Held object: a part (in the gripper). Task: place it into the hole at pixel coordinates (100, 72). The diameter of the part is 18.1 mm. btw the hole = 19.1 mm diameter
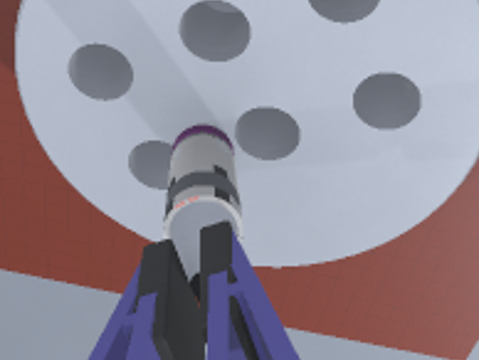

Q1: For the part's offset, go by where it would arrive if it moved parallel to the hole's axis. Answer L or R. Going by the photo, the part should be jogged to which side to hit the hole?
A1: L

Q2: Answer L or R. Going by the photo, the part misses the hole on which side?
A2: R

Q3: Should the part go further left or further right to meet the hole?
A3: left

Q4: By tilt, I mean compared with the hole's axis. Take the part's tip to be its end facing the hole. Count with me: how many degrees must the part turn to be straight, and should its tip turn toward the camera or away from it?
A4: 21 degrees, toward the camera.

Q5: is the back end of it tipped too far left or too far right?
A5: right

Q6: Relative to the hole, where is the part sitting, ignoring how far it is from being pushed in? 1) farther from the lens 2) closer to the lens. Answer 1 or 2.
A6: 1

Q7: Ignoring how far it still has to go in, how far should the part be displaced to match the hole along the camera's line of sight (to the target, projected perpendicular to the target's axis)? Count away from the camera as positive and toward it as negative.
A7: -13.2 mm
